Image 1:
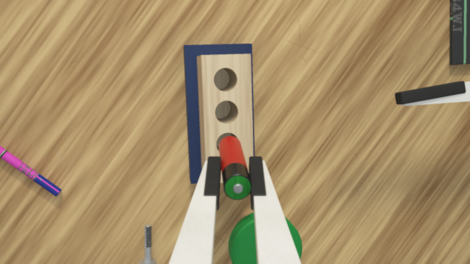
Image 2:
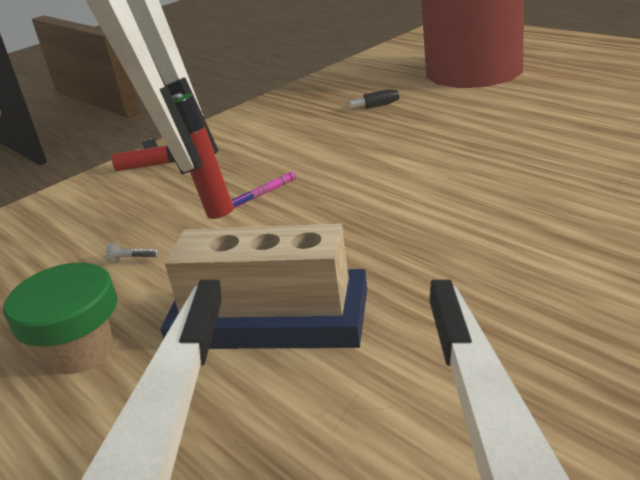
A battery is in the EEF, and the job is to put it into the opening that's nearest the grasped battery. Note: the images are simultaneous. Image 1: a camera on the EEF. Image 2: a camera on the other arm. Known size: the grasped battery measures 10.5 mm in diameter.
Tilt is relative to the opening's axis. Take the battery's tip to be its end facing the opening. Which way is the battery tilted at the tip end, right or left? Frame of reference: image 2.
Right
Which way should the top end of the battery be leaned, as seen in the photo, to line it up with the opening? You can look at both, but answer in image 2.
Right
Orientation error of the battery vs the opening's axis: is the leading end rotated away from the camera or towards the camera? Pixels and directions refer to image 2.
Towards
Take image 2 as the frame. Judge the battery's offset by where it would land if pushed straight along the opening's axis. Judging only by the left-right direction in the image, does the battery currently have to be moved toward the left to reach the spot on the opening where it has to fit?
Yes
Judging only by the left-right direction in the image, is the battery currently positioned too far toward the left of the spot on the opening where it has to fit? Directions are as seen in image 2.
No
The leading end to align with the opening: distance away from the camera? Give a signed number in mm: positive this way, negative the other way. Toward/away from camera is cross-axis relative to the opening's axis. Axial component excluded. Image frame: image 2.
-0.5
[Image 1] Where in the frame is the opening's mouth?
[227, 144]
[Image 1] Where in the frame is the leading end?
[229, 146]
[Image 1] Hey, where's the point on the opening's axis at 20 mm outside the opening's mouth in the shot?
[234, 151]
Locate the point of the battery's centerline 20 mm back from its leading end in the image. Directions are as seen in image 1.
[233, 162]
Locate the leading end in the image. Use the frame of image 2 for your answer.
[220, 213]
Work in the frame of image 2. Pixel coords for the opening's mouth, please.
[224, 243]
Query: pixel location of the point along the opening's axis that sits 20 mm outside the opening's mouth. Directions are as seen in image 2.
[213, 196]
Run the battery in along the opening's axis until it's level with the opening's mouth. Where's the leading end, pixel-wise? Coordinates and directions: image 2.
[227, 241]
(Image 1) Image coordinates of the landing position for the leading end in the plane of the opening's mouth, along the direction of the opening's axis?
[225, 142]
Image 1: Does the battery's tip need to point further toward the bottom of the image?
Yes
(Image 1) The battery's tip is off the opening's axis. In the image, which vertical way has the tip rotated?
Up
